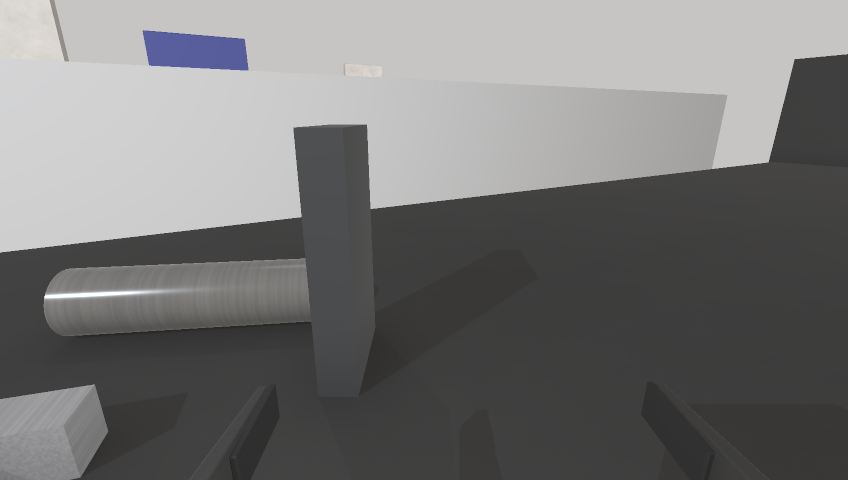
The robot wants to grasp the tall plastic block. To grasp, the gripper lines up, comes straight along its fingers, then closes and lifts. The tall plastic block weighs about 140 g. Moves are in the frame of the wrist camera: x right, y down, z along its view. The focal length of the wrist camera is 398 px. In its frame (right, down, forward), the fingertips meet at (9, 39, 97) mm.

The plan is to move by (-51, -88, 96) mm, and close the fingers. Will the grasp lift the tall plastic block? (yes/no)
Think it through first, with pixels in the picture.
Open fingertips: (244, 137) and (429, 137)
Their height above the table: 118 mm
Way in: clear.
The fingers overlap it by 40 mm from their tips.
Width at the pads: 19 mm
Once gripped, the pads press on it head-on.
Weight: about 140 g
Center of mass: (344, 251)
The pads can hold that.
Answer: yes

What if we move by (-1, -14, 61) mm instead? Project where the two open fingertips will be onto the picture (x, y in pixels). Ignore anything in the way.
(332, 302) and (556, 301)

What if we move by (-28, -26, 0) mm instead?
(162, 294) and (528, 293)
